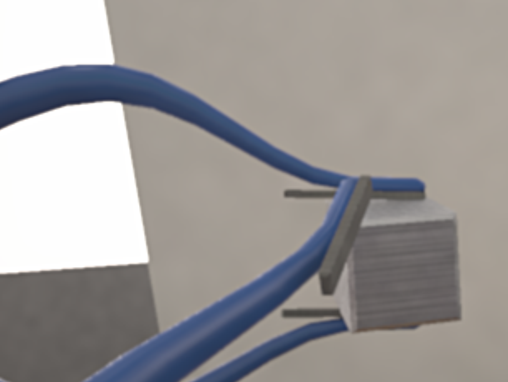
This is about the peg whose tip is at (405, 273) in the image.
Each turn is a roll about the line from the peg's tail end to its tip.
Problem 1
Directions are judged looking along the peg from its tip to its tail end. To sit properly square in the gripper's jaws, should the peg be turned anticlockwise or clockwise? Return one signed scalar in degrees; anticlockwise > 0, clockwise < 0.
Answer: -5.4
